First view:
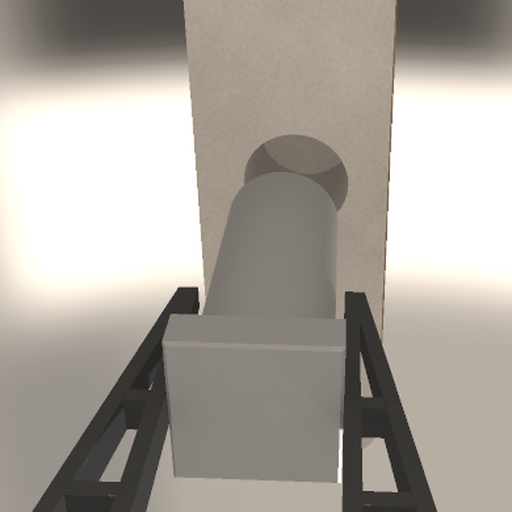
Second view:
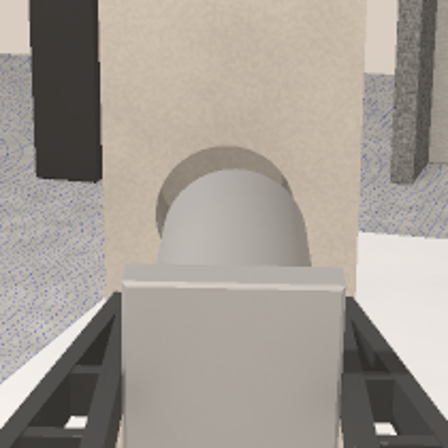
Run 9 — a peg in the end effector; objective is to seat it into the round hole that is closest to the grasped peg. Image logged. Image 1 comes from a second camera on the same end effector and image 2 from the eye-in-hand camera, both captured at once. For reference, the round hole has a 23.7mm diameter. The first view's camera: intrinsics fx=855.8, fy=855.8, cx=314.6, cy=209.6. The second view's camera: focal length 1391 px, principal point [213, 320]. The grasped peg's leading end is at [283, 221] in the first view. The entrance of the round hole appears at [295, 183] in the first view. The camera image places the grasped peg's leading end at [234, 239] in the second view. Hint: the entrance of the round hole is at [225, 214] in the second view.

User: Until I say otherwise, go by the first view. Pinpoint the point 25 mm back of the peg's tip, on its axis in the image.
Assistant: [274, 286]
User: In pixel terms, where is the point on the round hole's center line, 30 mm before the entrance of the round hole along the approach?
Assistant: [280, 251]
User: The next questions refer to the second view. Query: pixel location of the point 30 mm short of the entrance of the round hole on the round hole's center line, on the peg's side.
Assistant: [231, 268]
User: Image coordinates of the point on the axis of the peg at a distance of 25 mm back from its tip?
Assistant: [233, 290]
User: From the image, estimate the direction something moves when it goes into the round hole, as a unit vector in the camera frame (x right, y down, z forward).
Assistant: [-0.02, -0.34, 0.94]
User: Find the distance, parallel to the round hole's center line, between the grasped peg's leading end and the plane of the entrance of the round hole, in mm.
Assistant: 17 mm
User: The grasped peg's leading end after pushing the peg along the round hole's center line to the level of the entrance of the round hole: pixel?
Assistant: [231, 211]
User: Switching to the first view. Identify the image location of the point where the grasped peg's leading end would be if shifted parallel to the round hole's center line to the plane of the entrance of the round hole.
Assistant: [291, 185]
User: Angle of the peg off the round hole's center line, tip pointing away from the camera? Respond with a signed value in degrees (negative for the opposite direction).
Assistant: 1
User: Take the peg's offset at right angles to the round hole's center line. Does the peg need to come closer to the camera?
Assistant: Yes.
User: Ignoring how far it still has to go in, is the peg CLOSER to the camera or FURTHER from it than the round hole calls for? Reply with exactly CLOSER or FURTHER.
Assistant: FURTHER
